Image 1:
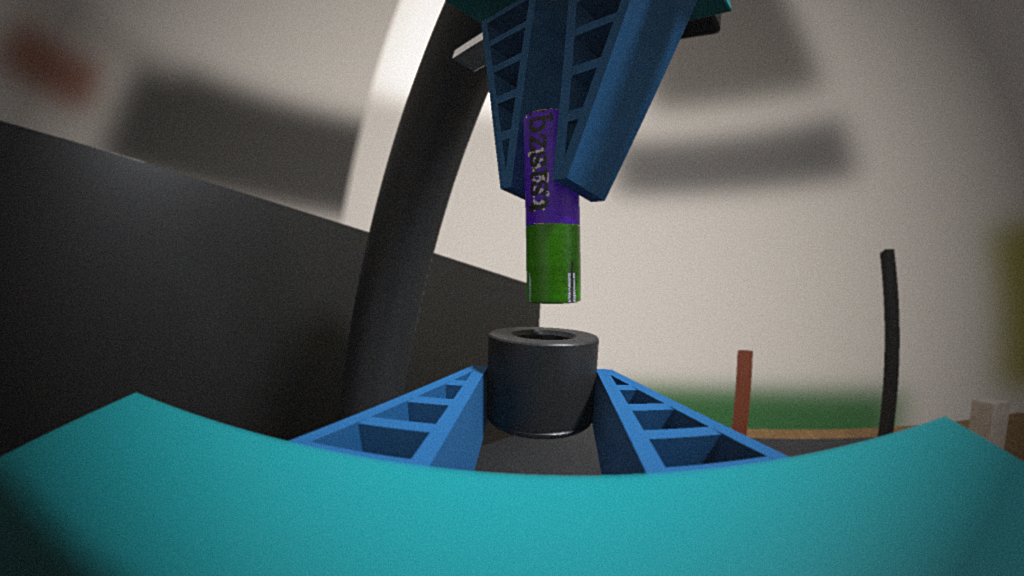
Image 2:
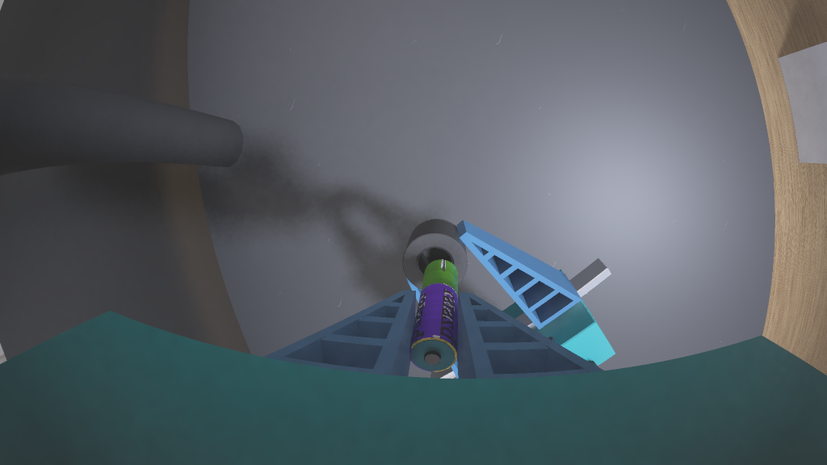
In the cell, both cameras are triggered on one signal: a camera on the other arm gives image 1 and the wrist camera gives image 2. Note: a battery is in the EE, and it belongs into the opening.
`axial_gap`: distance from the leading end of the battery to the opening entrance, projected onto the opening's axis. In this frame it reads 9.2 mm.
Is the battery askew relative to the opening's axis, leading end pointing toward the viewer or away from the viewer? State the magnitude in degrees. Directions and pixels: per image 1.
2 deg away

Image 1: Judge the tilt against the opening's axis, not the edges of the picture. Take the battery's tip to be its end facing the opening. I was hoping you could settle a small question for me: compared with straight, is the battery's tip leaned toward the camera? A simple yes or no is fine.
No

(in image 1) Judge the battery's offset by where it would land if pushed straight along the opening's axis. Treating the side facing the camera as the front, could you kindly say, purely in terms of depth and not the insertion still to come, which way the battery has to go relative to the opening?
Toward the back

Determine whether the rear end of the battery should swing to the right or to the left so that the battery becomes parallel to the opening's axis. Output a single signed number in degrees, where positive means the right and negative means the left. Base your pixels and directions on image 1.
3

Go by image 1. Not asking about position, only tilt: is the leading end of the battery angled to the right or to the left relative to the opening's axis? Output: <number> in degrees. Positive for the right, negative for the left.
3

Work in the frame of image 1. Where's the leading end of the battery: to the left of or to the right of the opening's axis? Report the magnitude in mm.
2.3 mm right

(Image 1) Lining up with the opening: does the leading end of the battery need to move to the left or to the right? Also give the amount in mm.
2.3 mm left
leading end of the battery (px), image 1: (553, 301)
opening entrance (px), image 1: (543, 334)
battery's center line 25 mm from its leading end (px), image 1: (552, 206)
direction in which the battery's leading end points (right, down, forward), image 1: [0.02, 1.00, 0.07]
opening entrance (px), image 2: (434, 264)
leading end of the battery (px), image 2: (441, 274)
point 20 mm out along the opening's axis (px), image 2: (432, 285)
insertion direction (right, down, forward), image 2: [0.10, -0.32, 0.94]
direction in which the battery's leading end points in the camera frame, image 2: [0.12, -0.37, 0.92]
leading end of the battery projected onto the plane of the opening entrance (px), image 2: (441, 265)
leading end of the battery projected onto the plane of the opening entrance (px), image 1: (552, 336)

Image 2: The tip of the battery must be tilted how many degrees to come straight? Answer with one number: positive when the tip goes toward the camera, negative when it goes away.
-3°

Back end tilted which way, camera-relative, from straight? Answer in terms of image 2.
Away from the camera.

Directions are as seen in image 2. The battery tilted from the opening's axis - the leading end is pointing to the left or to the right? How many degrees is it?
1 deg right

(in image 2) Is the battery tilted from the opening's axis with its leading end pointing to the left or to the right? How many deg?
1 deg right
